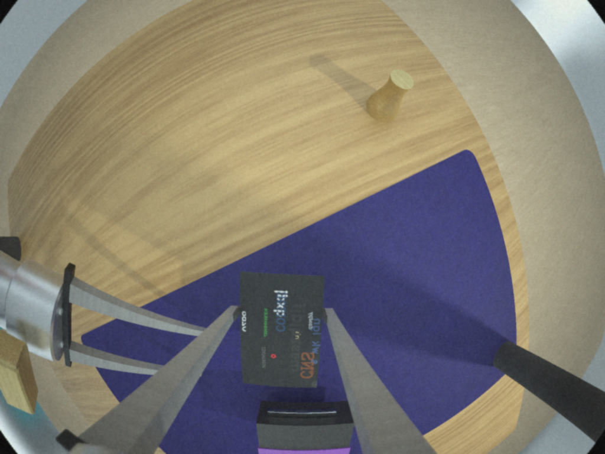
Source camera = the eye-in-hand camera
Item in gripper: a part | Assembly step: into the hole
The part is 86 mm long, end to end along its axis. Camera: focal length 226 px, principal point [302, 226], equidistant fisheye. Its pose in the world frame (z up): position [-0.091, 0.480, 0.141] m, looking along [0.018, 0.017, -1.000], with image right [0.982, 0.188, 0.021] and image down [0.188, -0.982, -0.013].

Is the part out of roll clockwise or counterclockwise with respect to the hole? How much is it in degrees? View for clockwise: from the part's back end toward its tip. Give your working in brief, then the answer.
Across its tip, its midline runs from [244, 383] to [314, 387]
Matched to the hole, that would run from [244, 383] to [314, 387]
So it's rolled about 0°
Answer: 0°

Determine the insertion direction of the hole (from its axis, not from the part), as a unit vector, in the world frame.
[0.16, -0.99, 0.00]

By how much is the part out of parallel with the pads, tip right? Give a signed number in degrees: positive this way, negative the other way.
-2

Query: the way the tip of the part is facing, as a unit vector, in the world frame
[0.14, -0.99, 0.04]

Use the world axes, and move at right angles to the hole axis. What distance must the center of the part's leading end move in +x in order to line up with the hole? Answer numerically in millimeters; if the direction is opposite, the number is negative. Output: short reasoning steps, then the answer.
Move right ≈ 17.8 mm, along [0.99, 0.16, -0.01]
Move away from the camera ≈ 10.5 mm, along [-0.01, 0.00, -1.00]
x: 17.8 × 0.99 + 10.5 × -0.01 = 17.5 mm
Answer: 17.5

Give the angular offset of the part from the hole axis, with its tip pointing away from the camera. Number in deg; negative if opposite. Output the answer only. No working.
-2

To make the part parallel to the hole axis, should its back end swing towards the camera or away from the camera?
towards

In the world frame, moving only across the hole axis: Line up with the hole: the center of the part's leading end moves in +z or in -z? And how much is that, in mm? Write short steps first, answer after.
Move right ≈ 17.8 mm, along [0.99, 0.16, -0.01]
Move away from the camera ≈ 10.5 mm, along [-0.01, 0.00, -1.00]
z: 17.8 × -0.01 + 10.5 × -1.0 = -10.7 mm
Answer: -z, 10.7 mm

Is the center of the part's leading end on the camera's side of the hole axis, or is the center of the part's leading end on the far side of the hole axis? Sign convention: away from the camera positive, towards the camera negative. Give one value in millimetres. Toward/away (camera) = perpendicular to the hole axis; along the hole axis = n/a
-10.5

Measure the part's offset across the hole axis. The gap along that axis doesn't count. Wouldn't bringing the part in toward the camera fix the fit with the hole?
No

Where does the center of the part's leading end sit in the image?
[279, 386]

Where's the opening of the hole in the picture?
[302, 411]

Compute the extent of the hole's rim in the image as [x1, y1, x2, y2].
[269, 409, 334, 411]

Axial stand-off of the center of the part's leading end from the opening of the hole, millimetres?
38.5 mm

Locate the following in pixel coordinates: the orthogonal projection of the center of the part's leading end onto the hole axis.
[303, 378]

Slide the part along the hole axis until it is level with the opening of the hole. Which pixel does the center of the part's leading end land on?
[280, 419]
